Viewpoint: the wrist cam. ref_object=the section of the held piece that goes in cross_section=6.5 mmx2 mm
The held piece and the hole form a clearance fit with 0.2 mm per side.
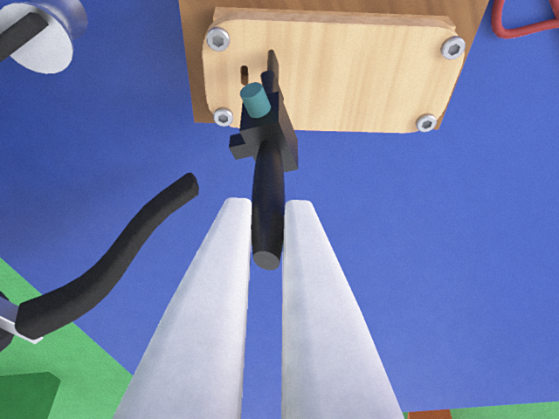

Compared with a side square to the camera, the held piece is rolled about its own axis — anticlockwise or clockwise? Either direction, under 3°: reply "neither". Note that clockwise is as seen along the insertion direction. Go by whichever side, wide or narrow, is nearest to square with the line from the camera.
Anticlockwise

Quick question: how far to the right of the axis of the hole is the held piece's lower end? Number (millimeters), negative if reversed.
8.8

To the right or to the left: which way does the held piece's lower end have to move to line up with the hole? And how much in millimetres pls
Left, 8.8 mm

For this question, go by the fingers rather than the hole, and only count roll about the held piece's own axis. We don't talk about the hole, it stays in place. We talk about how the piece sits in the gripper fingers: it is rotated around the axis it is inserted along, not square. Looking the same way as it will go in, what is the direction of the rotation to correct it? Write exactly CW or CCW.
CW

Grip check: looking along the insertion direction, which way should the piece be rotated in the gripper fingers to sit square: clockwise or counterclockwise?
Clockwise

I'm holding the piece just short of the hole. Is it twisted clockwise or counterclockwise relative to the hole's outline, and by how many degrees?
Counterclockwise, 20 degrees.

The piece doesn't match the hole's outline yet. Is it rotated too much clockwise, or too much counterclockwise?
It's rotated too much counterclockwise.

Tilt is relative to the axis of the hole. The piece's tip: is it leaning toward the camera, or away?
toward

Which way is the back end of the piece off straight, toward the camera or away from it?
Away from the camera, by 6°.

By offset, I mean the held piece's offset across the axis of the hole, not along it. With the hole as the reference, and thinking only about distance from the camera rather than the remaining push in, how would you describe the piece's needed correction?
Further from the camera
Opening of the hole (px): (244, 75)
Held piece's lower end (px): (273, 58)
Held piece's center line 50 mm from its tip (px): (269, 181)
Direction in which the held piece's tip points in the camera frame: [0.01, -0.79, 0.61]
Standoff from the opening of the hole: 1.7 mm
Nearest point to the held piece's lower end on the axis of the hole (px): (244, 78)
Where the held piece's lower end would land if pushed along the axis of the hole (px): (273, 55)
